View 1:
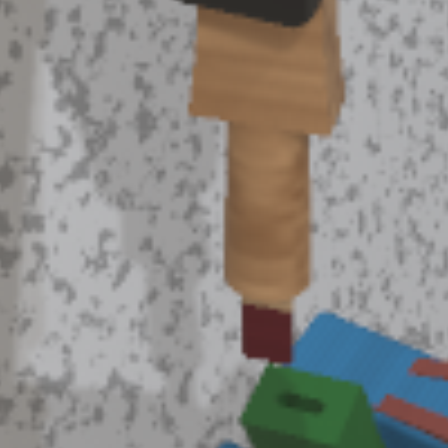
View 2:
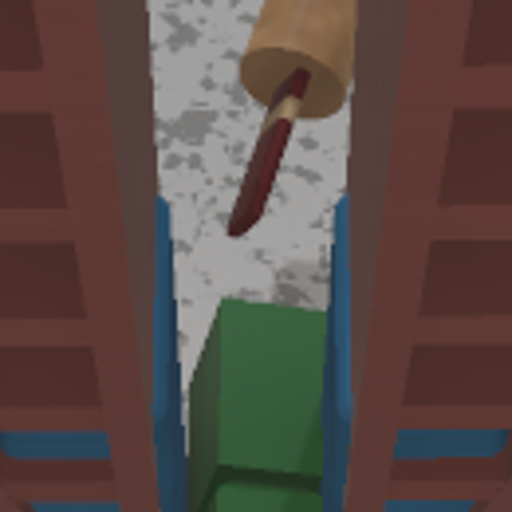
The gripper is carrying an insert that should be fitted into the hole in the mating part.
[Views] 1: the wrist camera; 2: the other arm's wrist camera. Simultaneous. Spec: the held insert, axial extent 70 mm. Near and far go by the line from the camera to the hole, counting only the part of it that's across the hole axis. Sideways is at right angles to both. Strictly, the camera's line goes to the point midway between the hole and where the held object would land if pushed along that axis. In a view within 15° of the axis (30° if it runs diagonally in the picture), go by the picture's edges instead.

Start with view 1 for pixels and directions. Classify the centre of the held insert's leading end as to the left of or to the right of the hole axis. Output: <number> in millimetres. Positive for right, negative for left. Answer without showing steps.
-0.9
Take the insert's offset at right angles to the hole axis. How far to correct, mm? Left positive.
-0.9 mm
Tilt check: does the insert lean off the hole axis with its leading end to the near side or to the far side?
Near side
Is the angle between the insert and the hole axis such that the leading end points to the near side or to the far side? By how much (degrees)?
Near side, 3°
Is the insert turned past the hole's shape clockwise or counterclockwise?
counterclockwise
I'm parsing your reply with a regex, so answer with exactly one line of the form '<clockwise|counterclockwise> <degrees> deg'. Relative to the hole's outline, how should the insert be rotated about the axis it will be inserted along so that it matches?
clockwise 11 deg
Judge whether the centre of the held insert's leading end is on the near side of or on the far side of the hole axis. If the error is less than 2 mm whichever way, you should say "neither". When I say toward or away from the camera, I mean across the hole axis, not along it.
neither
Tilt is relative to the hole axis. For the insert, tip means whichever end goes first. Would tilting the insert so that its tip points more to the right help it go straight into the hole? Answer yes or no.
yes
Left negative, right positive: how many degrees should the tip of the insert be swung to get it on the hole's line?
19°
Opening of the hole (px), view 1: [300, 402]
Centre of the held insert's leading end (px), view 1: [267, 357]
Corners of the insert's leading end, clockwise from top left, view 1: [244, 348], [294, 358], [291, 366], [241, 356]
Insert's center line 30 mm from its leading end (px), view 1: [267, 97]
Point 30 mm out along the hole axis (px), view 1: [206, 208]
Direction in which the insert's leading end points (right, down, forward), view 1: [0.00, 0.89, 0.46]
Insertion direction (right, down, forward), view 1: [0.29, 0.77, 0.57]
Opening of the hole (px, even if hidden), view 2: [256, 349]
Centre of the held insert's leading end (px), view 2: [242, 225]
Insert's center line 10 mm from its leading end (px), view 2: [289, 90]
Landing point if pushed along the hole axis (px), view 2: [240, 349]
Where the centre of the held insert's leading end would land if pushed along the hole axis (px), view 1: [294, 411]
